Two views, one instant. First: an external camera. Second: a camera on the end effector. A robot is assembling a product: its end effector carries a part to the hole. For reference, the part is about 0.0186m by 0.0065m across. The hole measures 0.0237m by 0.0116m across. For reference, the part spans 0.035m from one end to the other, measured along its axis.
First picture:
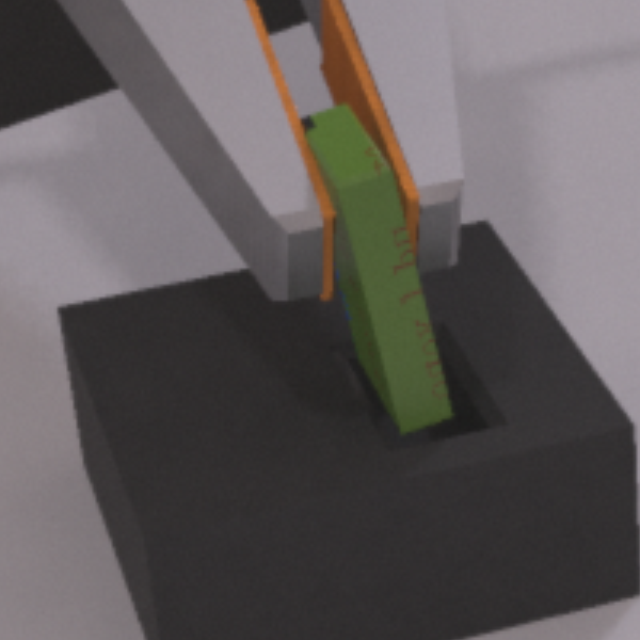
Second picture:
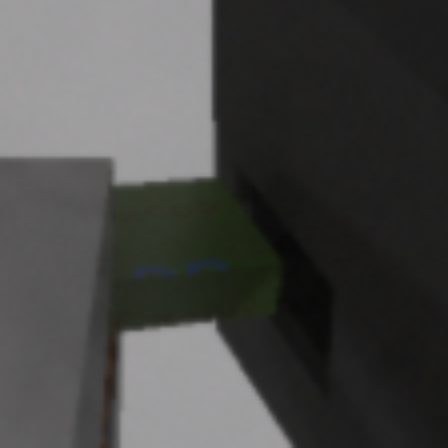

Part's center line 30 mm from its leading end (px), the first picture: [351, 178]

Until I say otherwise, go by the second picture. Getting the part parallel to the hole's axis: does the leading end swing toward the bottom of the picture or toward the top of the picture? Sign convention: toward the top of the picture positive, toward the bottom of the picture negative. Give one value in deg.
+7

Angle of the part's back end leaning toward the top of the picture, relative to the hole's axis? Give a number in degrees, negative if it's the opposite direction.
+7
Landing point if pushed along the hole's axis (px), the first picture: [407, 403]
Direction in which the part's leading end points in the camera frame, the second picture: [0.92, -0.10, 0.38]
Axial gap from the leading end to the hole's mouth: 1.8 mm
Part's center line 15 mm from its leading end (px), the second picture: [122, 255]
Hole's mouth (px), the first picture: [416, 383]

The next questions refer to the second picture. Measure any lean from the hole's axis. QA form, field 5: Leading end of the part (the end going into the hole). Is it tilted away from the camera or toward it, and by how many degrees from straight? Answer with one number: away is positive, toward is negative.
4°
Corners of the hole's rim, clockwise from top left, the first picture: [345, 348], [434, 329], [491, 420], [397, 441]
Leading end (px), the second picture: [250, 242]

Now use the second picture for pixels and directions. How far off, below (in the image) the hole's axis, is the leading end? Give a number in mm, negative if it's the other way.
-4.3

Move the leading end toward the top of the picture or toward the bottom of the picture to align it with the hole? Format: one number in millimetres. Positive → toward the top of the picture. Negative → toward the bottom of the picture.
-4.3
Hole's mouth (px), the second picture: [279, 276]

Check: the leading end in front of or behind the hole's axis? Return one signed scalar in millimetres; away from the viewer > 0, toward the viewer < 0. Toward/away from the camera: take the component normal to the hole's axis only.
+1.7
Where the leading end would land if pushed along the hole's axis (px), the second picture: [265, 239]
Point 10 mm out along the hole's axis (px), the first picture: [410, 312]
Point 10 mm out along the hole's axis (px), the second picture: [194, 296]
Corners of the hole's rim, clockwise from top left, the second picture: [238, 178], [326, 292], [322, 381], [238, 262]
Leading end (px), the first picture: [405, 390]

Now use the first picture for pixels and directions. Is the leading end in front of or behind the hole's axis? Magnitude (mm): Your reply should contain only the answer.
In front, 4.4 mm

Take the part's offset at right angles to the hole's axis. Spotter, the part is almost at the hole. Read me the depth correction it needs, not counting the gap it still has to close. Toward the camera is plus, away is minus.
-4.4 mm
